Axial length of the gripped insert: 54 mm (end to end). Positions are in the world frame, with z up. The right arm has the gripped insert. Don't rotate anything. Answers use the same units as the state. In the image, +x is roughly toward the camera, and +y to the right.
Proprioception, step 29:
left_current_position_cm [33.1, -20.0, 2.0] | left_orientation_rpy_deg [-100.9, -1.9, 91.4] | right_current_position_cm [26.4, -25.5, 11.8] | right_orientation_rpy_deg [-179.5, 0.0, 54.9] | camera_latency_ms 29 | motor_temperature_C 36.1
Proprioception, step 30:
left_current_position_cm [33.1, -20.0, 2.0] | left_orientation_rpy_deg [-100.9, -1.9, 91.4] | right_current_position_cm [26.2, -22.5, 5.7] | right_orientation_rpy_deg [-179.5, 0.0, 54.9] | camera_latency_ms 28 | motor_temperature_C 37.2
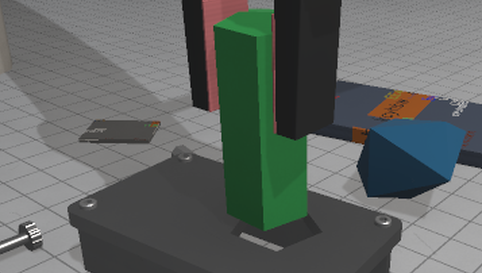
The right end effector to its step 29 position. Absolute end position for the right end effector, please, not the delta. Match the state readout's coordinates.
[26.4, -25.5, 11.8]
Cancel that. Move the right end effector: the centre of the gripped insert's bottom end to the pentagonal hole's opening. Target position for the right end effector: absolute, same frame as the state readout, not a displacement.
[26.4, -22.2, 5.2]
